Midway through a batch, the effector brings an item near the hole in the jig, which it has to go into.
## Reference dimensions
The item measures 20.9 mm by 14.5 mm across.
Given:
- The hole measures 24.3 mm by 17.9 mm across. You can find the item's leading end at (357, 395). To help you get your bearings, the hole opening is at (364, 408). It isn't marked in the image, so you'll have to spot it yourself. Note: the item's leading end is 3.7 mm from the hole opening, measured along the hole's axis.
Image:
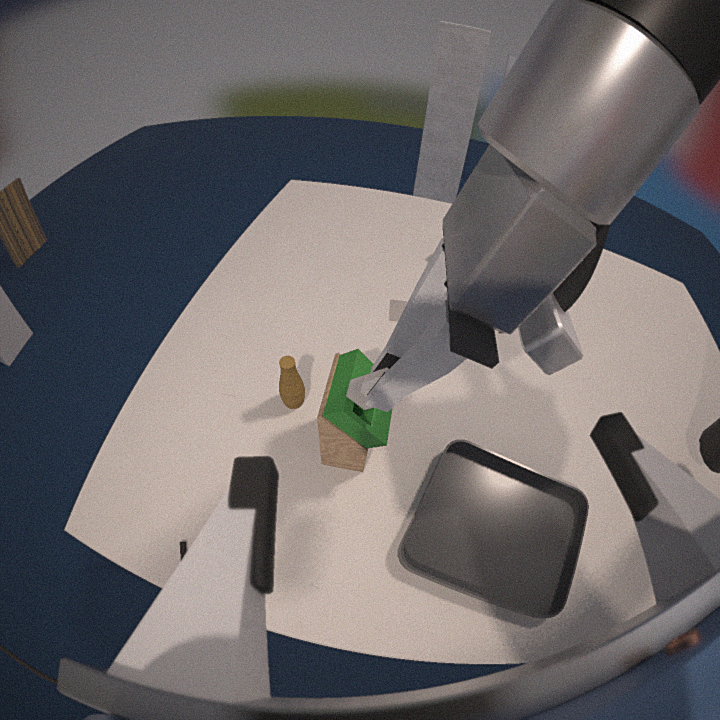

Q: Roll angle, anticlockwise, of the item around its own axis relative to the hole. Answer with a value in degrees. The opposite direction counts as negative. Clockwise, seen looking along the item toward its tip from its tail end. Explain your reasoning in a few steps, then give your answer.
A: Across its tip, its midline runs from (355, 403) to (359, 387)
Matched to the hole, that would run from (355, 403) to (359, 387)
So it's rolled about 0°
So: 0

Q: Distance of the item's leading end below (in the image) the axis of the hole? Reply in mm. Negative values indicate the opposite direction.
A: -11.7

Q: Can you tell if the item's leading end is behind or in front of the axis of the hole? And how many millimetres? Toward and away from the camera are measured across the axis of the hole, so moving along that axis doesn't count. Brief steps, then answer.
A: Tip at (357, 395), hole at (364, 408)
Gap along the axis ≈ 3.7 mm
Pushed straight in, it lands at (353, 396)
Its miss has a component of 7.9 px toward the viewer
Scale that way ≈ 0.76 px/mm
Offset = 7.9 / 0.76 = 10.4 mm
So: In front, 10.4 mm

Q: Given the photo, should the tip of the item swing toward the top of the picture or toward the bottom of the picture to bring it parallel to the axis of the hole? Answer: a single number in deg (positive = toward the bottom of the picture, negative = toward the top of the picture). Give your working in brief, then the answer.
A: Tip at (357, 395)
10 mm back along its center line: (367, 392)
If it were straight, that would be at (368, 392)
The difference has a component of 0.3 px toward the top of the picture
At about 1.35 px/mm, that's 0.3 / 1.35 = 0.2 mm
Its tail end leans asin(0.2 / 10) = 1° that way, so its tip points toward the bottom of the picture
So: -1
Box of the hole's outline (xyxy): [353, 391, 375, 425]
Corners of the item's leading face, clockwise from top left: (350, 379), (368, 394), (364, 409), (346, 396)
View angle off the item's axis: 49°
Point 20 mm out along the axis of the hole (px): (386, 404)
